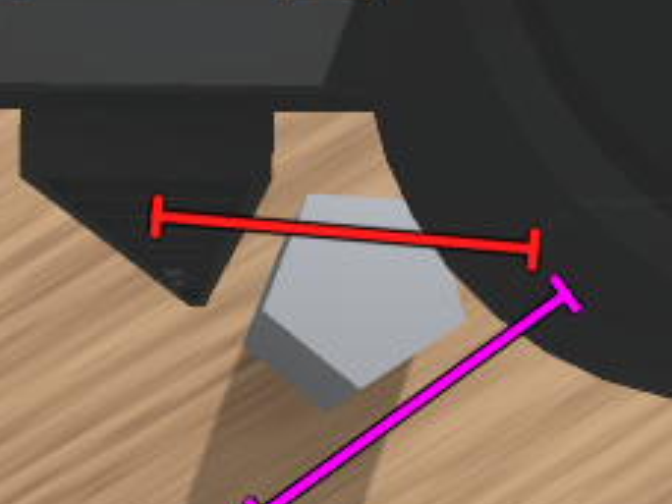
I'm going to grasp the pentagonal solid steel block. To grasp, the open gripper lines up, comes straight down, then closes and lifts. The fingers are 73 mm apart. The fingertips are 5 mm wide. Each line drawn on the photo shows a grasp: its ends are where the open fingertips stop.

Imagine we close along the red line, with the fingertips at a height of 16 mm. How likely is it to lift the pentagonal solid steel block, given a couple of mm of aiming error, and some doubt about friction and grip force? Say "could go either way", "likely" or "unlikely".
likely
